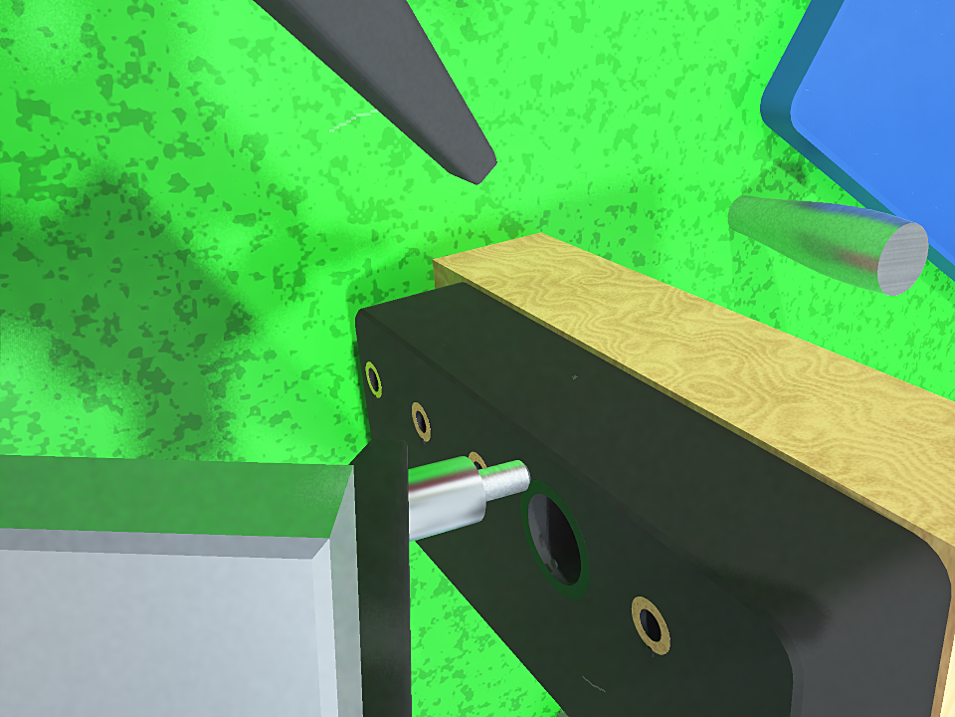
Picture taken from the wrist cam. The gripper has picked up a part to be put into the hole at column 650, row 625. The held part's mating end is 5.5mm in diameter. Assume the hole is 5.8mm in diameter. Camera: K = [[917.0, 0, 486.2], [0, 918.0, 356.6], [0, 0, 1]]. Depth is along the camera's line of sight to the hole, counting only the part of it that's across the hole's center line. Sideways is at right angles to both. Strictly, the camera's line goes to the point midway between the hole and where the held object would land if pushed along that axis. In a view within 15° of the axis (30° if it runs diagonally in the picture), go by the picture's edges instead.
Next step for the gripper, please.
Tilt the part's tail end 4.6° down in the image and 4.3° away from the camera, pivoting on its tip. Move the part 31 mm down in the image and 1 mm towards the camera. Then push it straight in.
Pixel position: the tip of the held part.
(524, 474)
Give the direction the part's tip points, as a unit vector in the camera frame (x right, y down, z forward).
[0.87, -0.17, 0.47]
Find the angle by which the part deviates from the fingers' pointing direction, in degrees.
58.9°
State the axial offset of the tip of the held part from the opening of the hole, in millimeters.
10 mm
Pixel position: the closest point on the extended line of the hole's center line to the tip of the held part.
(602, 648)
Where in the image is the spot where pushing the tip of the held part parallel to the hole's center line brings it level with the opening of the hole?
(571, 456)
